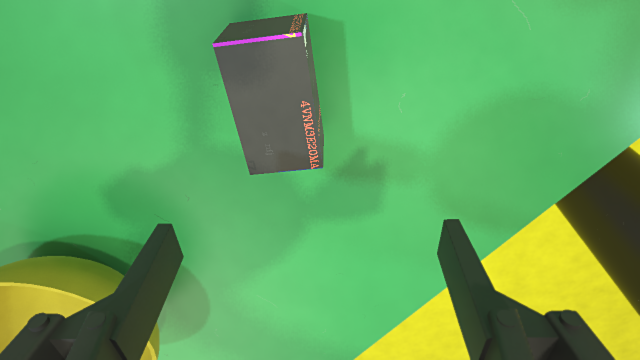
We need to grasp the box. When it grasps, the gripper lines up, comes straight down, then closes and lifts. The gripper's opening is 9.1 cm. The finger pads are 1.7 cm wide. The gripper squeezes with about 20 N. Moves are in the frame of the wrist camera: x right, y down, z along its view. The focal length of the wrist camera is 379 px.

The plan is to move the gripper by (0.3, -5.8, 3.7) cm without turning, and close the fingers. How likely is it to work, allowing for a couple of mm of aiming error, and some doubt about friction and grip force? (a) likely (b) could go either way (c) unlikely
b

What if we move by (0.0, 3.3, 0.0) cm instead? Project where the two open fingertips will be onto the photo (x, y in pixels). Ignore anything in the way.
(178, 333) and (440, 332)

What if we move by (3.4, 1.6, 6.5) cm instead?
(290, 251) and (466, 249)

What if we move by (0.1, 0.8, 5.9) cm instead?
(223, 237) and (403, 235)

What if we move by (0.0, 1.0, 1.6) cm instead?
(193, 260) and (426, 257)
